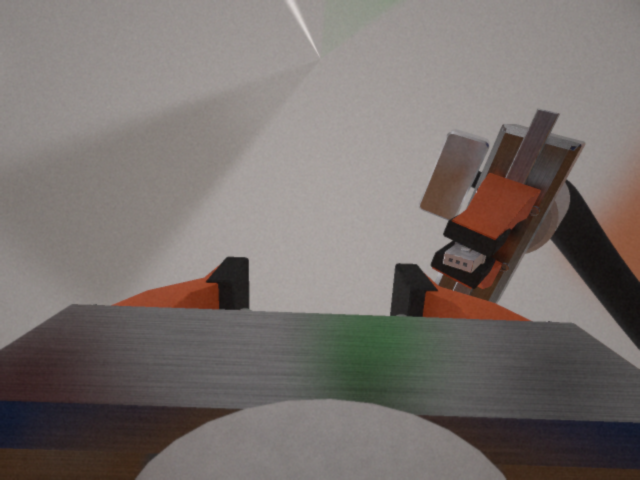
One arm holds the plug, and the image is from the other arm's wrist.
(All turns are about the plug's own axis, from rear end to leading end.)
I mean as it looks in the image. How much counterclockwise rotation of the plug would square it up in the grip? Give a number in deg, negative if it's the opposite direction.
-10
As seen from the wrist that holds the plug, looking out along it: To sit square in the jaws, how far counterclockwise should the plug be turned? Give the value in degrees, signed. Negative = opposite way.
10
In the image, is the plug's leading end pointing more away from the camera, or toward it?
Toward
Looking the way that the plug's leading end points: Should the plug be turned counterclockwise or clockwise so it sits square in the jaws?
Counterclockwise
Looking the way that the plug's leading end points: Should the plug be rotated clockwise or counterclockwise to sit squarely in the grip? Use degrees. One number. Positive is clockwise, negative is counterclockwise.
-10
